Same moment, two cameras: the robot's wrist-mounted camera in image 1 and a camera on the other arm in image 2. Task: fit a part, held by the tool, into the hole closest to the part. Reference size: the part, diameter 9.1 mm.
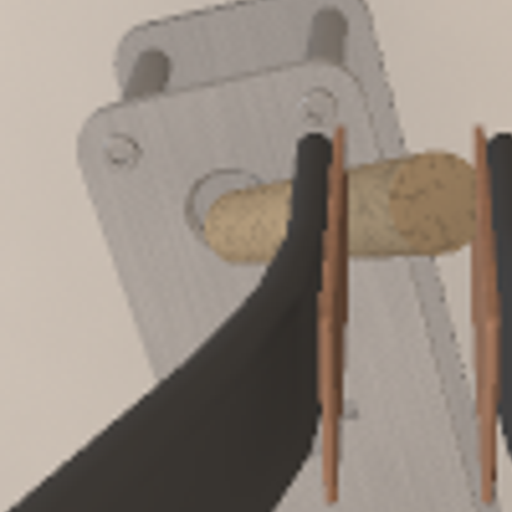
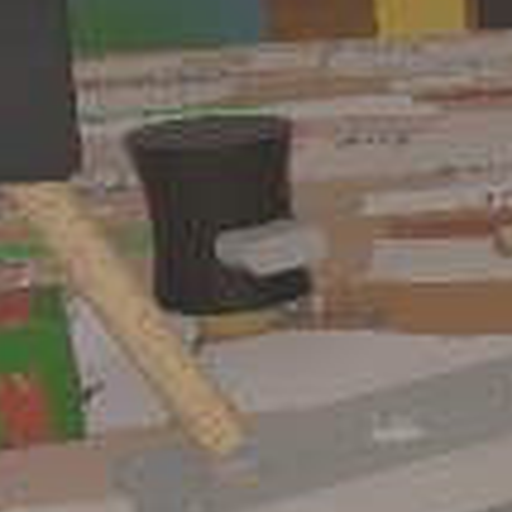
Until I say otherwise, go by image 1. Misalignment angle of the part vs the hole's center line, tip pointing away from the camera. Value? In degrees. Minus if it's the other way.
31
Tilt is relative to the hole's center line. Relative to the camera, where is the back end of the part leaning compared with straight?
Toward the camera
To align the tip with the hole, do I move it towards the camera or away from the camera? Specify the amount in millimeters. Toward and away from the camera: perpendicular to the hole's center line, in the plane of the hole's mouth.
0.1 mm towards
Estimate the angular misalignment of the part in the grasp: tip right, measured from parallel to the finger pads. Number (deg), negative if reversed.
-21
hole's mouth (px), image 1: (231, 211)
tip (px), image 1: (241, 227)
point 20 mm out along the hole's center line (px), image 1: (215, 286)
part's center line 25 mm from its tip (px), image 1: (303, 219)
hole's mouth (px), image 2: (233, 472)
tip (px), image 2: (232, 449)
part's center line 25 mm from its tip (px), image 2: (137, 323)
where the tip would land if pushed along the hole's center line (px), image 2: (235, 468)
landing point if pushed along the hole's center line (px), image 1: (243, 215)
